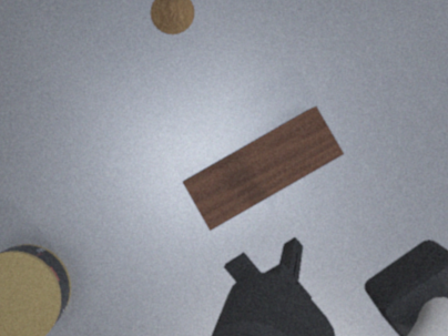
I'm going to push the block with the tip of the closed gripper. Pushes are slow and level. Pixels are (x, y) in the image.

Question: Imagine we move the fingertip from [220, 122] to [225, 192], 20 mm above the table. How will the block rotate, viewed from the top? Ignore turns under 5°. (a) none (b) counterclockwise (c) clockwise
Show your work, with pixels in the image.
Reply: In the image, it goes mostly down.
The center of mass is at [260, 168].
The push's line passes left of the center of mass.
Pushing down, left of the center of mass, turns it counterclockwise.
Answer: b
